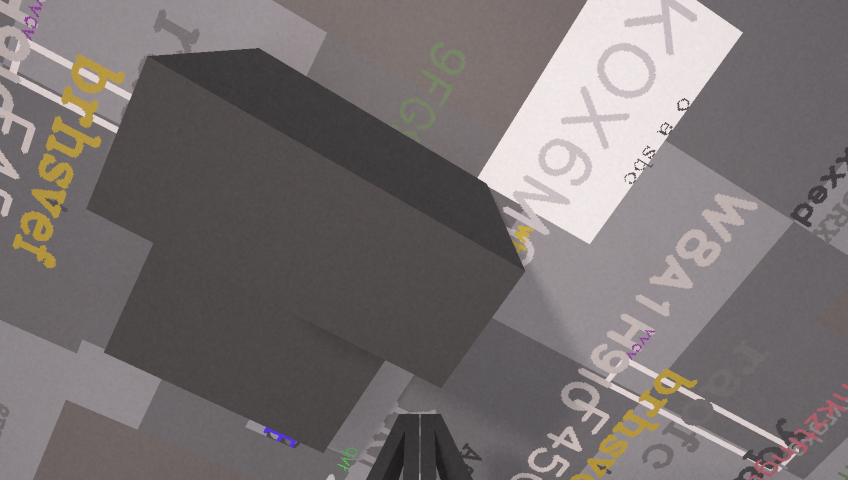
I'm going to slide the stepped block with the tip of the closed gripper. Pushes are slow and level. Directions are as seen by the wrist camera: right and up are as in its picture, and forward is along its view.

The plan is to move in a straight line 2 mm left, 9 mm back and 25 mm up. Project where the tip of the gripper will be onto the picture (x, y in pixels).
(408, 292)

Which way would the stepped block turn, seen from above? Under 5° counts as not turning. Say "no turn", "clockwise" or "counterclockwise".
counterclockwise

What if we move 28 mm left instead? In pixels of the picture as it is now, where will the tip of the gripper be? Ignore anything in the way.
(265, 423)

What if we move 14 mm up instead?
(419, 348)

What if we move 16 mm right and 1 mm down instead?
(507, 432)

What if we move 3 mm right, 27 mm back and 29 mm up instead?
(443, 275)

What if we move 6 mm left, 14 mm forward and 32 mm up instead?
(391, 252)

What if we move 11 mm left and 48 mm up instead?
(358, 164)
